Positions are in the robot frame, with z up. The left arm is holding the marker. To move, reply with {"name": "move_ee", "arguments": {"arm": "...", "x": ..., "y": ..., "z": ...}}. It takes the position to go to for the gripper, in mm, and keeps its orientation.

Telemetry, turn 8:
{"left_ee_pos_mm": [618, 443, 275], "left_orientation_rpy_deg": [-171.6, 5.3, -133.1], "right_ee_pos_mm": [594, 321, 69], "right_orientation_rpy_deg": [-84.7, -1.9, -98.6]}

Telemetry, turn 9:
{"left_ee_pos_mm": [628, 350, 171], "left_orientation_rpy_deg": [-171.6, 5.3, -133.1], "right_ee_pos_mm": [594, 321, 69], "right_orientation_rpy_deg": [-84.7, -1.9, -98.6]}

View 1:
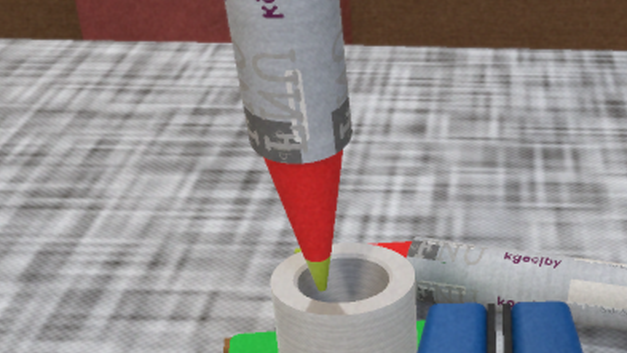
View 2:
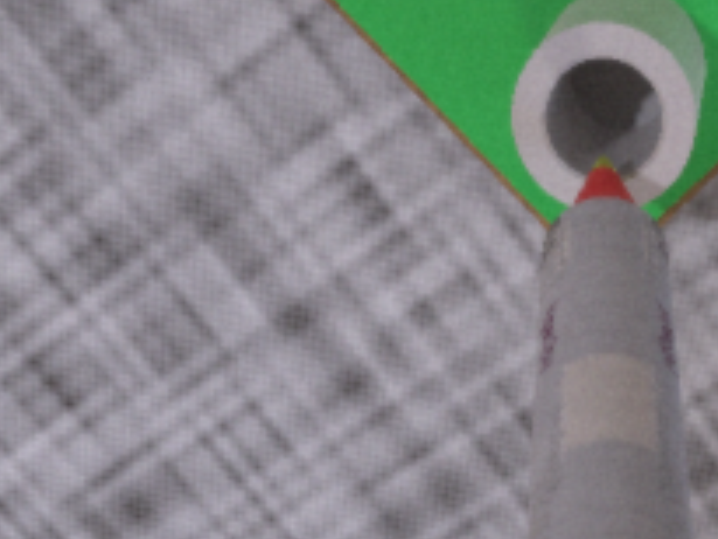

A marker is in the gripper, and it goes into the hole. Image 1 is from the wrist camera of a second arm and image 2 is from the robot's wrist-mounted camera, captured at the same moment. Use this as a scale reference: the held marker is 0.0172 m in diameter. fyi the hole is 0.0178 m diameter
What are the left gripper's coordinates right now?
[628, 350, 171]
